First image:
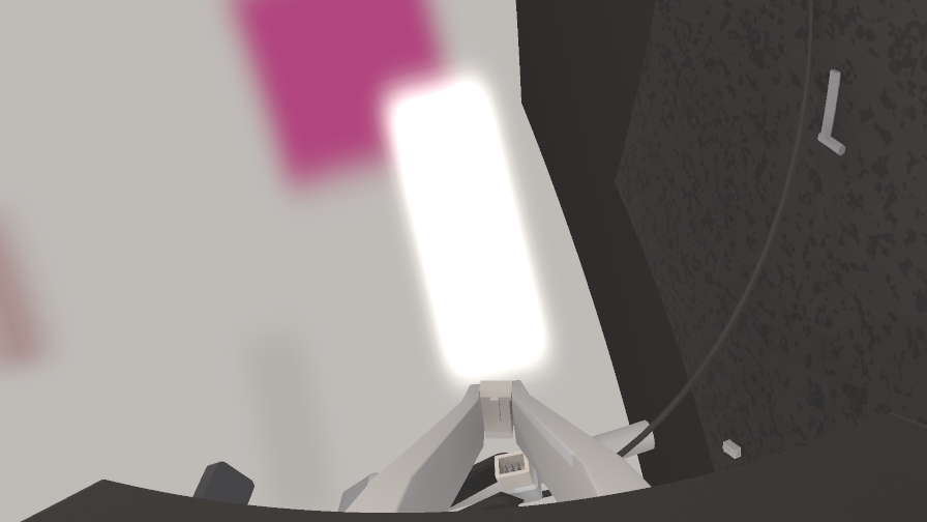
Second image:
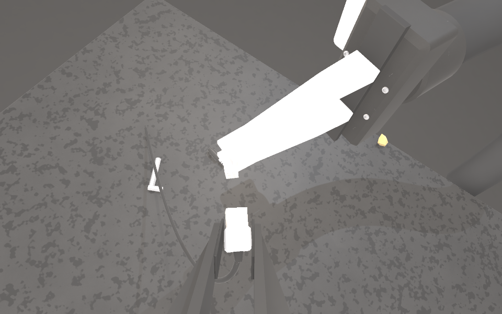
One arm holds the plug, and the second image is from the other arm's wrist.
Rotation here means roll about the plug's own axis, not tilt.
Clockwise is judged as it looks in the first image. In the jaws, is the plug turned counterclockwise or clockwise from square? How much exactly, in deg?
Clockwise, 8°

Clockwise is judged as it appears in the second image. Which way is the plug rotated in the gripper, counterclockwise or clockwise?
Counterclockwise

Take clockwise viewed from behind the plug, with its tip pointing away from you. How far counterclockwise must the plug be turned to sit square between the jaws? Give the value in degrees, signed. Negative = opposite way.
8
